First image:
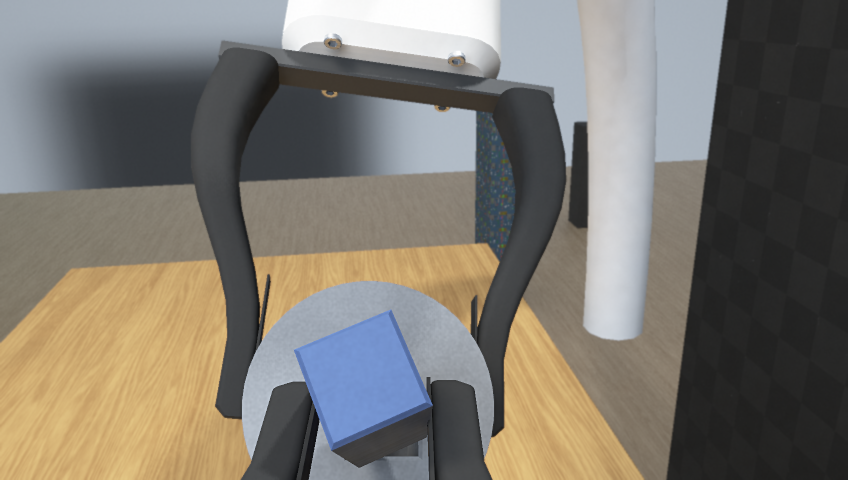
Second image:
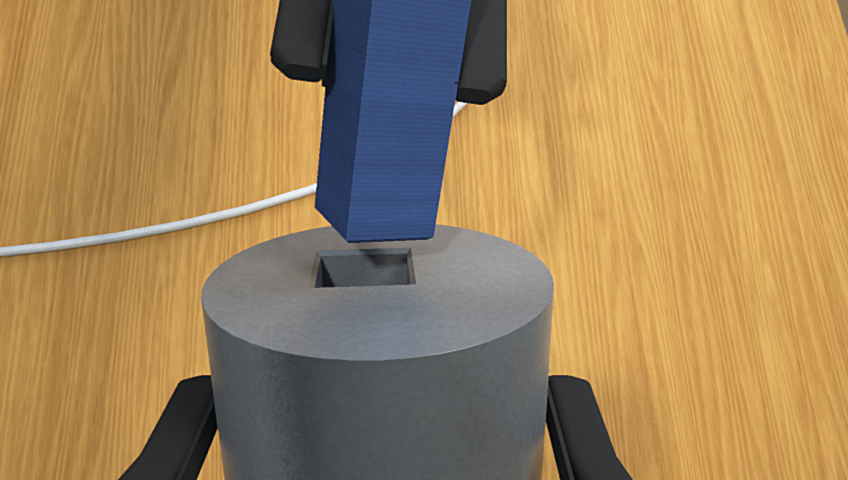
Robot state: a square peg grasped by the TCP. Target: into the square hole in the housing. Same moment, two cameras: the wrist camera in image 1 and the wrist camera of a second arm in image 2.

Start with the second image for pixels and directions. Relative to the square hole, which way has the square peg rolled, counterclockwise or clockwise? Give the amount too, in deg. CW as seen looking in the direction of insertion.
23° counterclockwise
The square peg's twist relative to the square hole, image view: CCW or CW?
CCW
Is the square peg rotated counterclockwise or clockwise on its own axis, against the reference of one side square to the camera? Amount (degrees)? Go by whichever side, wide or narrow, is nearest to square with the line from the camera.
25° counterclockwise
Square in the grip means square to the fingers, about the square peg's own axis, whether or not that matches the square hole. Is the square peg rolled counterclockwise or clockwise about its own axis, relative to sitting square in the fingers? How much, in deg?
23° counterclockwise
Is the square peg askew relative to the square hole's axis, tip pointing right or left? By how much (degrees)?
8° left
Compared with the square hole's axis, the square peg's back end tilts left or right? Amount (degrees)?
8° right
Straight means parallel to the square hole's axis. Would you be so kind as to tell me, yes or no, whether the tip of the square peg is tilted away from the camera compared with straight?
Yes
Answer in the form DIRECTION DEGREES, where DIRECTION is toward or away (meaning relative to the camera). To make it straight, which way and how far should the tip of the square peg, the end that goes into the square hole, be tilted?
toward 2
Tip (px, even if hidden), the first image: [379, 418]
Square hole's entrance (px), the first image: [384, 420]
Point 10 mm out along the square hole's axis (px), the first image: [390, 415]
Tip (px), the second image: [372, 226]
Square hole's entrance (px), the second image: [363, 266]
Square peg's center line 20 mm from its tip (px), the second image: [388, 90]
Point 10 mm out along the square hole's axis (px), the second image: [360, 202]
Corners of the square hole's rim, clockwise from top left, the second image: [320, 251], [406, 249], [410, 282], [313, 285]
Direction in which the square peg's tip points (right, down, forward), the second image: [-0.14, 0.92, 0.35]
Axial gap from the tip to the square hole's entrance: 6.3 mm
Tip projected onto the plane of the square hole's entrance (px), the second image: [373, 265]
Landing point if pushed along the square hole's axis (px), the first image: [376, 421]
